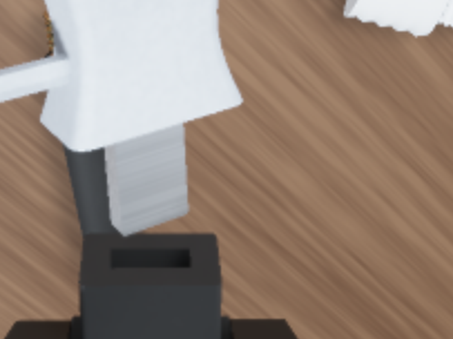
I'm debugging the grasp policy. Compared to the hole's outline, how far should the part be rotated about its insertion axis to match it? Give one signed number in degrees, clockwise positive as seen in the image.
28.4°
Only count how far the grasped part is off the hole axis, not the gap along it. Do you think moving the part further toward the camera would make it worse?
Yes
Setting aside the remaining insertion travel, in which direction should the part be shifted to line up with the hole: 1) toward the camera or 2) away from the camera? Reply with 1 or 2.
2
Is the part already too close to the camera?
Yes
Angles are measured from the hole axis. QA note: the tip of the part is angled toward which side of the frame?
Right
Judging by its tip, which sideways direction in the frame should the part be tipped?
Left
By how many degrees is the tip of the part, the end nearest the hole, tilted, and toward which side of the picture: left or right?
3.5° to the right
